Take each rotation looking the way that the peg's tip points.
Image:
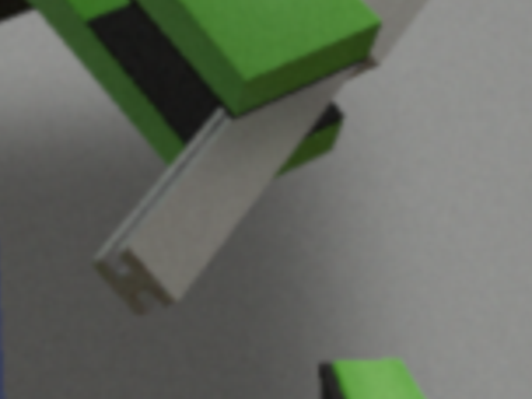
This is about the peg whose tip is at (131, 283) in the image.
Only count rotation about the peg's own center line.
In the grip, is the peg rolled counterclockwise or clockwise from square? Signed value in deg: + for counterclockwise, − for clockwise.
29
